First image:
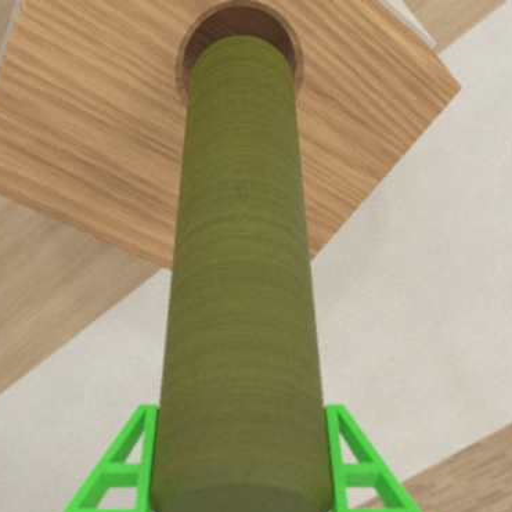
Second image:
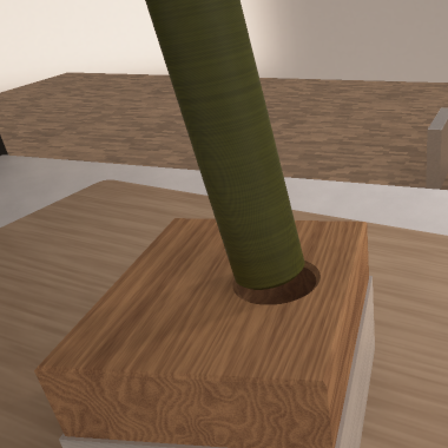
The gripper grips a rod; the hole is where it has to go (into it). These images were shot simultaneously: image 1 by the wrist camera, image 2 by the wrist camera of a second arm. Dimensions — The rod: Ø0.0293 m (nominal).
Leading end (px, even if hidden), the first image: (241, 88)
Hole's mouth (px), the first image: (240, 74)
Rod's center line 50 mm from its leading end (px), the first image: (241, 201)
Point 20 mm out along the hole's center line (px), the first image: (248, 107)
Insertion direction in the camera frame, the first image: [-0.11, -0.77, 0.63]
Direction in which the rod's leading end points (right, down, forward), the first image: [0.00, -0.83, 0.56]
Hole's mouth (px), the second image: (276, 279)
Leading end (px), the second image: (271, 273)
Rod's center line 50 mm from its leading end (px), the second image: (238, 157)
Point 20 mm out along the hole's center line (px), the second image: (270, 237)
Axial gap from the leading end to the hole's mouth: 3.6 mm
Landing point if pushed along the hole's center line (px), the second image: (272, 281)
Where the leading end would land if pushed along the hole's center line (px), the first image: (240, 82)

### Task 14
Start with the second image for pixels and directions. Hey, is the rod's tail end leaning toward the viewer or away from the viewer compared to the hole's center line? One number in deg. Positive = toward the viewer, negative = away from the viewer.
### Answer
-4.5

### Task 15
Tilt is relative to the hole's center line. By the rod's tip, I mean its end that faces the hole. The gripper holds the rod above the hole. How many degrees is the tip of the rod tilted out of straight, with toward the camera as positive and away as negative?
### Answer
+4.5°

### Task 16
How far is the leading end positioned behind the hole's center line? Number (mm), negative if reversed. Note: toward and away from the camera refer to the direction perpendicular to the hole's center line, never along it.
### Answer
-0.5

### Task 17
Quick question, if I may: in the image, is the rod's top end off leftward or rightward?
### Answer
It is off 6.4° leftward.
